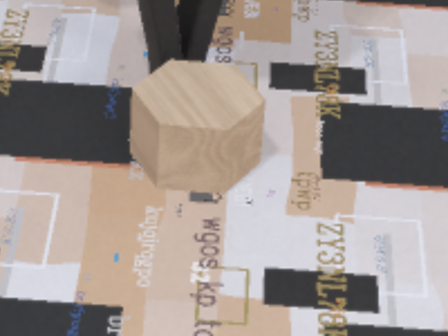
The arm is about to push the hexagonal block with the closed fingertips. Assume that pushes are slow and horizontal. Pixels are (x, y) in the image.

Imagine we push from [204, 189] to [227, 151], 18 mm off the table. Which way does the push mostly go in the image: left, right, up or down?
up

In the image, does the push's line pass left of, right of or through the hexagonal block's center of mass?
Right of it

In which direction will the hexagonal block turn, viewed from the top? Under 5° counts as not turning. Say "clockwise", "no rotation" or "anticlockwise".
anticlockwise
